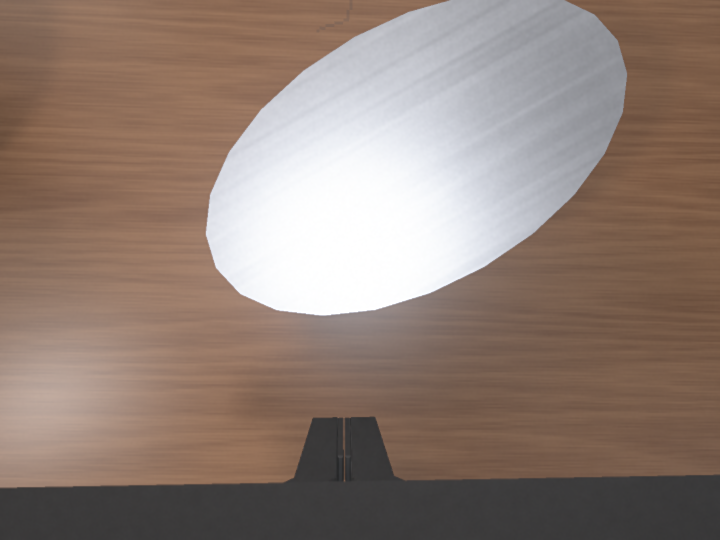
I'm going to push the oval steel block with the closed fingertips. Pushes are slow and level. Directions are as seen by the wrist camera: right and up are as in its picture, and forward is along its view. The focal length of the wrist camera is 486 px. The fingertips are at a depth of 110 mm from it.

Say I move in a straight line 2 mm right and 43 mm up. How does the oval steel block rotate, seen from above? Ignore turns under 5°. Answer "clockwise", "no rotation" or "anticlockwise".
clockwise

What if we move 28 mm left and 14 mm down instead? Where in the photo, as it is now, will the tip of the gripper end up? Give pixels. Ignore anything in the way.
(221, 504)
